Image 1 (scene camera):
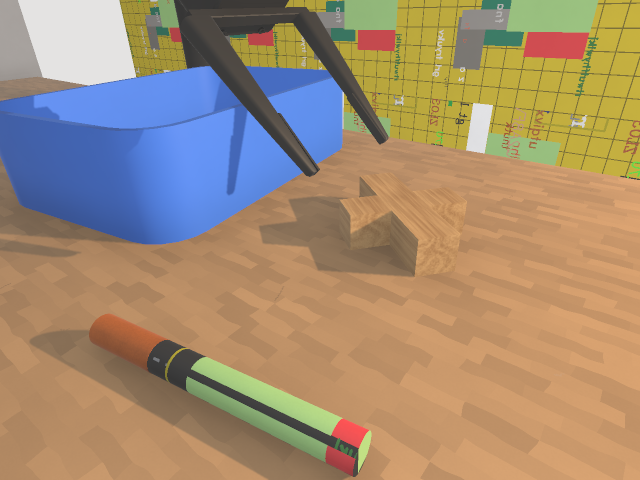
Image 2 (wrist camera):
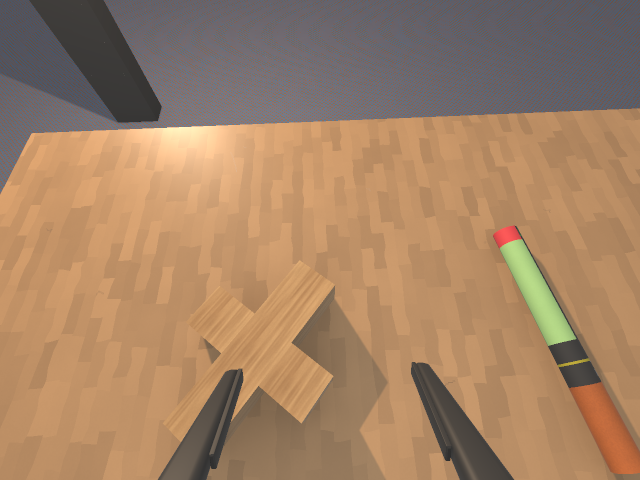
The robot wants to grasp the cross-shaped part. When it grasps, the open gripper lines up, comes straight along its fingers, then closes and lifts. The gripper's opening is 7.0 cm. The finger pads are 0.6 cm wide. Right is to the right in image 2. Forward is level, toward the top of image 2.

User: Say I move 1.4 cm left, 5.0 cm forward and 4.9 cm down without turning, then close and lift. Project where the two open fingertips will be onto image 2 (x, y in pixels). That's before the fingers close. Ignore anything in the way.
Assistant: (247, 295) and (360, 291)

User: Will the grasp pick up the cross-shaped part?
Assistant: No.

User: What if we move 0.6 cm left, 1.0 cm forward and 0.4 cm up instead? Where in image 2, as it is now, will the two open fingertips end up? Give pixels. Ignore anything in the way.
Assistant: (229, 347) and (395, 341)

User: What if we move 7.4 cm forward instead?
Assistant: (258, 221) and (392, 216)

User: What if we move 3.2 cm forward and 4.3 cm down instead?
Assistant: (266, 321) and (387, 316)

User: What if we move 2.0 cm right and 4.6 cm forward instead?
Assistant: (294, 270) and (440, 265)

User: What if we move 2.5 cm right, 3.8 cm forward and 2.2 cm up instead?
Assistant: (301, 270) and (471, 263)
